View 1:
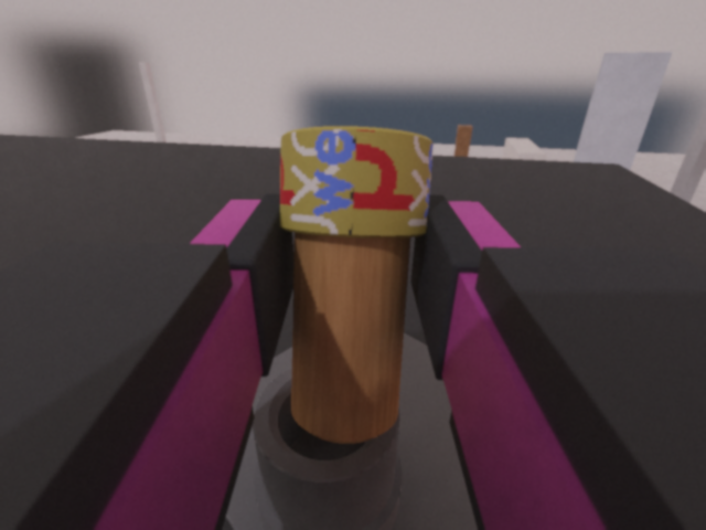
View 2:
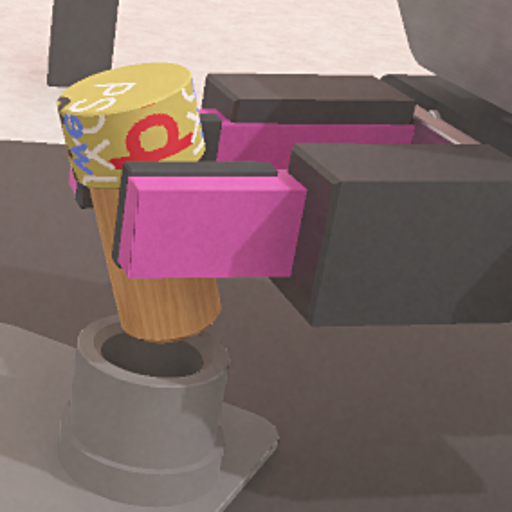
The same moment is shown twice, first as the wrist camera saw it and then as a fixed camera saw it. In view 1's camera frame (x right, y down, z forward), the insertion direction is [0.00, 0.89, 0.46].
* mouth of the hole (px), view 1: [326, 409]
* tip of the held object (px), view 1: [344, 414]
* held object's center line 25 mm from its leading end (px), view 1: [349, 305]
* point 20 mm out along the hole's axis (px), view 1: [324, 343]
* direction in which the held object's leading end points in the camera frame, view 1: [-0.04, 0.98, 0.17]
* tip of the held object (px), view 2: [171, 320]
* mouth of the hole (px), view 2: [153, 347]
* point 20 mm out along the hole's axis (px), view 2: [164, 268]
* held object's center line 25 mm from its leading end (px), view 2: [151, 225]
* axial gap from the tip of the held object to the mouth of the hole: 0.45 cm
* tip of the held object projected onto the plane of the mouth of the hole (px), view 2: [169, 337]
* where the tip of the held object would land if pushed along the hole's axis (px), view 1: [344, 428]
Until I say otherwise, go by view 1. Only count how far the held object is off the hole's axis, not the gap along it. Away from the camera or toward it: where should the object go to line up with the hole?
Away from it
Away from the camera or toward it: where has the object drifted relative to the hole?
Toward it
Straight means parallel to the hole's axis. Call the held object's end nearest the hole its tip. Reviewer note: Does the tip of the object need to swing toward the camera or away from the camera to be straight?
The tip needs to swing 18° away from the camera.
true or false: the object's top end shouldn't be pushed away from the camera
true
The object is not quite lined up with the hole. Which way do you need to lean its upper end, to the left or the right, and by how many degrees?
To the left, 3°
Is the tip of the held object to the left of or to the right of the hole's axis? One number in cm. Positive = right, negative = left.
0.40
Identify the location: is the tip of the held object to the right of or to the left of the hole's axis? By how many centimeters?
0.40 cm right
